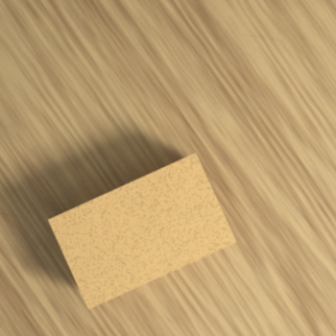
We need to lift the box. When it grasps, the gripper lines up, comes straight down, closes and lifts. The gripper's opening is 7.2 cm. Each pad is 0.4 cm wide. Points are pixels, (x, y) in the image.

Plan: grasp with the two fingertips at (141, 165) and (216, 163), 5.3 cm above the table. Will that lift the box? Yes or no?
No
